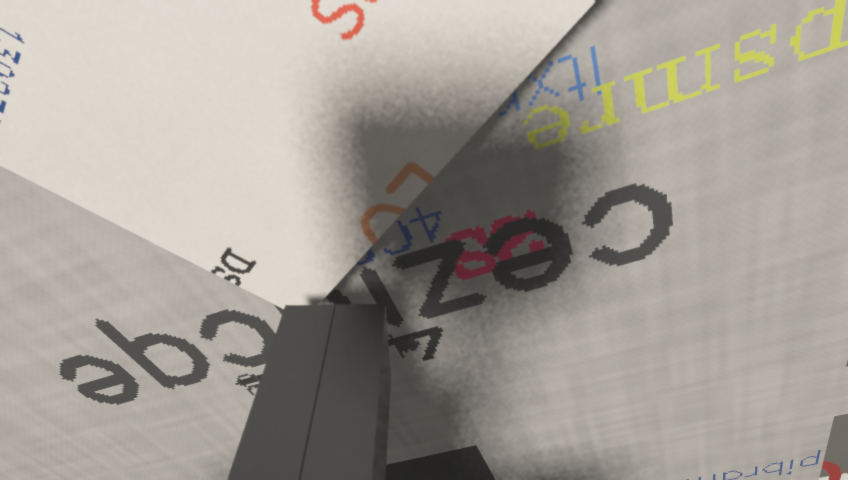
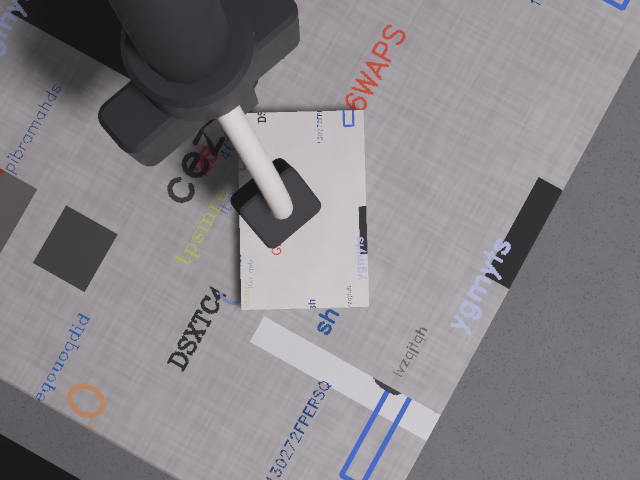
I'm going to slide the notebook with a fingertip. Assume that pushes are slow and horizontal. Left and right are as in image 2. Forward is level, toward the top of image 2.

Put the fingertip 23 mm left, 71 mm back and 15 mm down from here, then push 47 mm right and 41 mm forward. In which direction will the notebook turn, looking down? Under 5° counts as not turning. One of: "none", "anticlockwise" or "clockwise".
clockwise
